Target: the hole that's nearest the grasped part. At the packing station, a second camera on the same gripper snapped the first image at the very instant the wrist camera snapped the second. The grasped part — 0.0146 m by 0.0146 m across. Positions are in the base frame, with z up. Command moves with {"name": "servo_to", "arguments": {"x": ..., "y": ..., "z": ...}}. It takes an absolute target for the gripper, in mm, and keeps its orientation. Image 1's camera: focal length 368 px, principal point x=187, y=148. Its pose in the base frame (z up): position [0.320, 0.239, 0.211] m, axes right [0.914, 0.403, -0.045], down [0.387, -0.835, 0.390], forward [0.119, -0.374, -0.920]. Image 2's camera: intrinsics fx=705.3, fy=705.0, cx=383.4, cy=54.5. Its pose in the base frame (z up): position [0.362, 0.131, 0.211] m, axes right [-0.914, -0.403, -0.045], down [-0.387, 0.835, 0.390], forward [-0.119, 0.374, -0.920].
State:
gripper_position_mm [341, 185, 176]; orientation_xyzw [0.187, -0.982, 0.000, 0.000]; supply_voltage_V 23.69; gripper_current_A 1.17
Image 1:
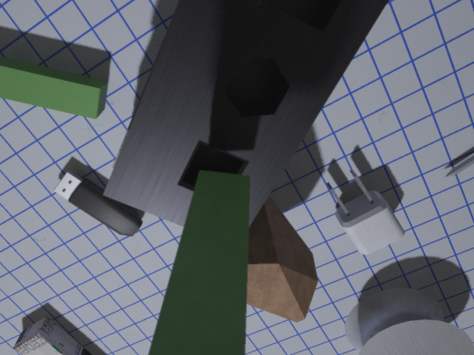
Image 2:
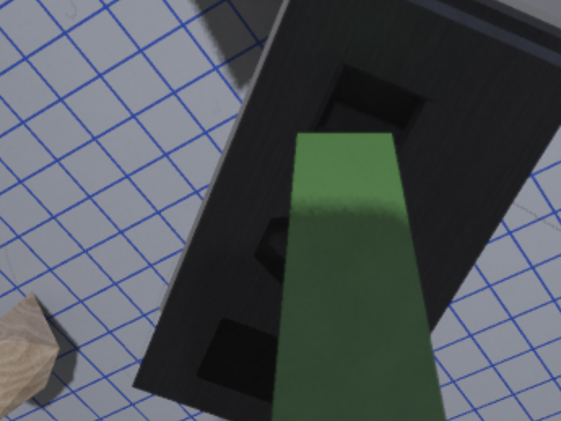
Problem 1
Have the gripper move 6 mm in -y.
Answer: {"name": "servo_to", "arguments": {"x": 341, "y": 179, "z": 176}}

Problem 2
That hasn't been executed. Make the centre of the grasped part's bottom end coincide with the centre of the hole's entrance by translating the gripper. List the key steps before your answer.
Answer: Now at [341, 185, 176]
Move by [-2, -2, -15]
x: 341 - 2 = 339
y: 185 - 2 = 183
z: 176 - 15 = 161
So: {"name": "servo_to", "arguments": {"x": 339, "y": 183, "z": 161}}
